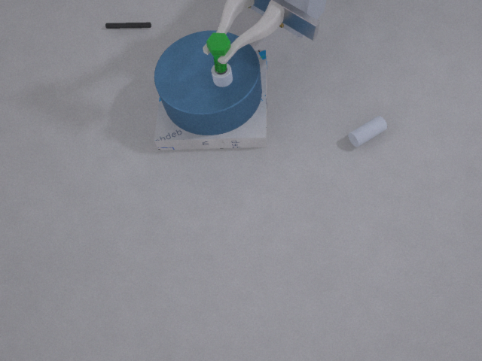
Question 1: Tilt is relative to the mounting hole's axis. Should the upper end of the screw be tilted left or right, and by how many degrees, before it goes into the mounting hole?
Left, 4 degrees
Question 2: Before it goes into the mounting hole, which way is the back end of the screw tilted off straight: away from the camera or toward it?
The back end is tilted 7° toward the camera.
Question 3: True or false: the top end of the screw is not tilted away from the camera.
True
